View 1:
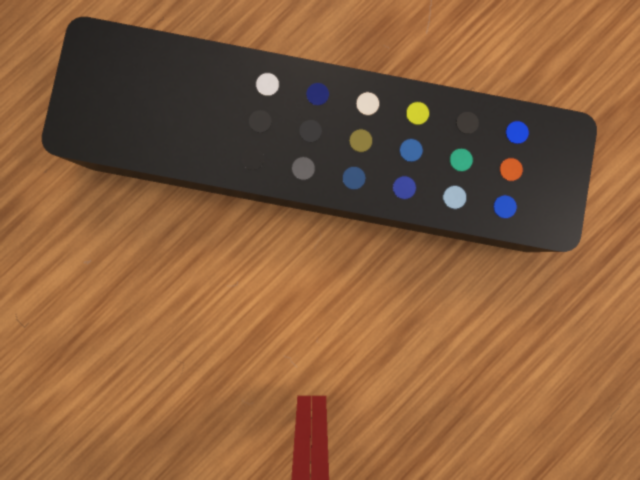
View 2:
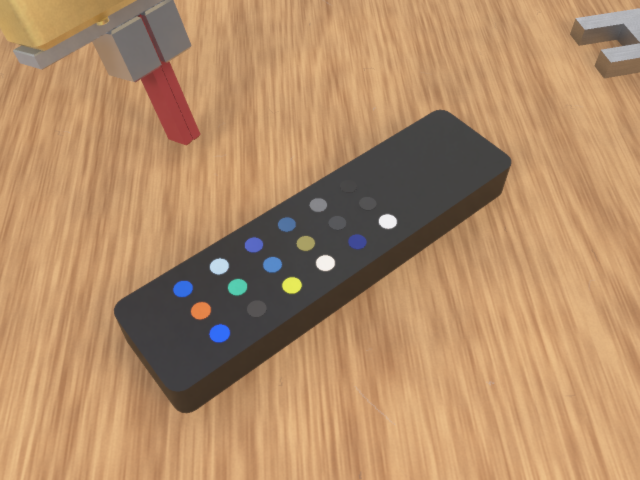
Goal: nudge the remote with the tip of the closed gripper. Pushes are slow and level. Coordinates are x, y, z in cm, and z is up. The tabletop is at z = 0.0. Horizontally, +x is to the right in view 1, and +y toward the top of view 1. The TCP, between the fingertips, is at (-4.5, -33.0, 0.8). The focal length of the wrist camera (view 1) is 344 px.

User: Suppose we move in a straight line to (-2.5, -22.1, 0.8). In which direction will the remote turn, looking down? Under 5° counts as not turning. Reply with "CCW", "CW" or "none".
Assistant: CCW

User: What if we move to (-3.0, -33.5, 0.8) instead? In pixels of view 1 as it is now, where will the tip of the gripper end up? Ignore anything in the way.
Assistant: (355, 424)
